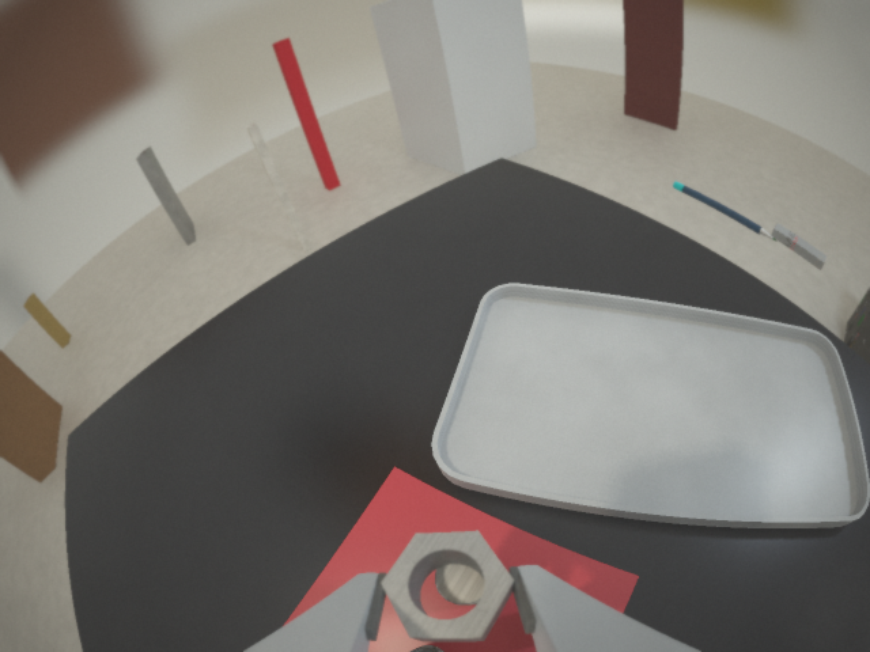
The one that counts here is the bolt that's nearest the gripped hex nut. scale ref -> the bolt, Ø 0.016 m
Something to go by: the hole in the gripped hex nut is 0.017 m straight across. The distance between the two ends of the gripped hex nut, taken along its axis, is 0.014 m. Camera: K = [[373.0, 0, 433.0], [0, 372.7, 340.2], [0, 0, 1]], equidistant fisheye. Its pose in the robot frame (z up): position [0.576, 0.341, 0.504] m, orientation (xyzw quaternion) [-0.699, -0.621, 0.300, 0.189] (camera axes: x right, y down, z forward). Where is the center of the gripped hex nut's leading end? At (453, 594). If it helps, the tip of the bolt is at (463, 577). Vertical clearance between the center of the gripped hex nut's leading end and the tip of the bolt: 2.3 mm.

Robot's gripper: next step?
Swing the gripped hex nut's rear end 9° toward the bottom of the picture, pivoting on its leading end. Move the gripped hex nut 2.4 mm right and 4.8 mm toward the top of the picture. Then guide it straight on.
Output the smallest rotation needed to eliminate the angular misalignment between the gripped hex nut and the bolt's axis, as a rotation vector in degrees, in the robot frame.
[1, 9, 0]
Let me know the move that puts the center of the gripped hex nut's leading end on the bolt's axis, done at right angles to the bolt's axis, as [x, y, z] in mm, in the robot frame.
[-4.6, 2.6, 0.0]
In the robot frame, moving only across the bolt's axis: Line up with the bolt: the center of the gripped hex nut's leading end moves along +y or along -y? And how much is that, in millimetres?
2.6 mm +y
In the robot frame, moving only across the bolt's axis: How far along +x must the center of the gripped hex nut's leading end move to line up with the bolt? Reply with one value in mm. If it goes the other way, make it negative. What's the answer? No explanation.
-4.6
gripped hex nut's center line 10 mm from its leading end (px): (448, 586)
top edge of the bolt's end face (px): (463, 551)
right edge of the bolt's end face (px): (491, 575)
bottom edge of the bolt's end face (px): (464, 603)
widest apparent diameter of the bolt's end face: 56 px
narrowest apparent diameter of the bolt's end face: 52 px
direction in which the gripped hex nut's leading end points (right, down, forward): [0.17, 0.75, 0.63]
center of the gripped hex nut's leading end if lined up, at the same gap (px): (462, 576)
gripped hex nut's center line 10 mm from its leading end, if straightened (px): (447, 593)
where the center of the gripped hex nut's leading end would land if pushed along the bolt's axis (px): (454, 594)
